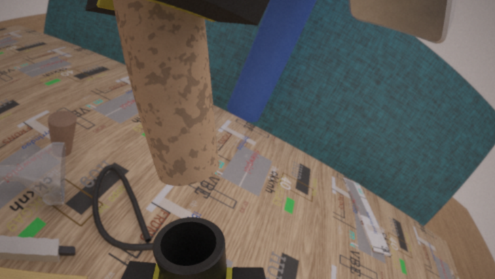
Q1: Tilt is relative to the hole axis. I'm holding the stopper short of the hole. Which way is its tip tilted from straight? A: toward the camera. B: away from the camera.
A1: A

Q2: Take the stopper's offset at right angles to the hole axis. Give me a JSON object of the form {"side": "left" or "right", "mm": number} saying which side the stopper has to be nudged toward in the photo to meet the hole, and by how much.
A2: {"side": "left", "mm": 2.6}

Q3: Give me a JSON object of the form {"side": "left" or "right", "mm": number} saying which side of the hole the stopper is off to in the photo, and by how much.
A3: {"side": "right", "mm": 2.6}

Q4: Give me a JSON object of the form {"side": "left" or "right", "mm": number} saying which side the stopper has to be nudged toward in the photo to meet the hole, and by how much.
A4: {"side": "left", "mm": 2.6}

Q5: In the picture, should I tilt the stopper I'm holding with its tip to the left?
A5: Yes

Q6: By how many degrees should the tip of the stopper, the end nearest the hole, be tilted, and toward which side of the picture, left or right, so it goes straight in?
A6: 4° to the left
